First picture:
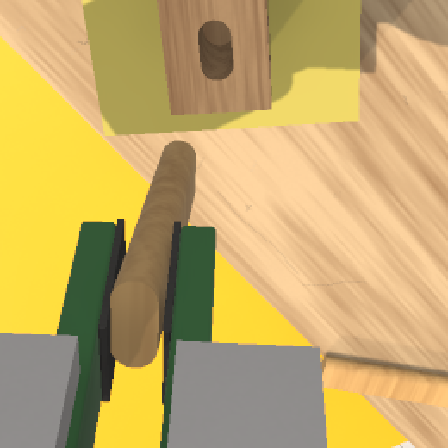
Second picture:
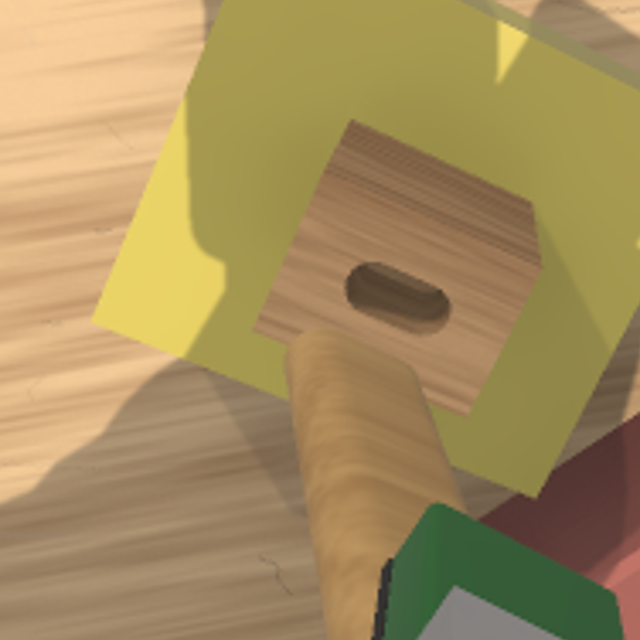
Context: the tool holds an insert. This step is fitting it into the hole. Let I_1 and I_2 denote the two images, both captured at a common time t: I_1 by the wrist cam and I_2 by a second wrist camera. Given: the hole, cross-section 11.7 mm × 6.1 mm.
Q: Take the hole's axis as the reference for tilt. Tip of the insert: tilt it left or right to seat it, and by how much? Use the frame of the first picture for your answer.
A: Left by 3°

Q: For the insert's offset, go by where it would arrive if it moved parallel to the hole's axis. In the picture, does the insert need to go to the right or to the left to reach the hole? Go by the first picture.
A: It needs to go to the right.

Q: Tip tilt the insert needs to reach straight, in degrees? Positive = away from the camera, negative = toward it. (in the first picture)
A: -12°

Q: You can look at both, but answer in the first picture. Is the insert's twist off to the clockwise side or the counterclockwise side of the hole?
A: clockwise

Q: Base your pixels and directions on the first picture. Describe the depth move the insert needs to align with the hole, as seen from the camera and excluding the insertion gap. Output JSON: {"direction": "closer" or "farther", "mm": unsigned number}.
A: {"direction": "closer", "mm": 4.5}
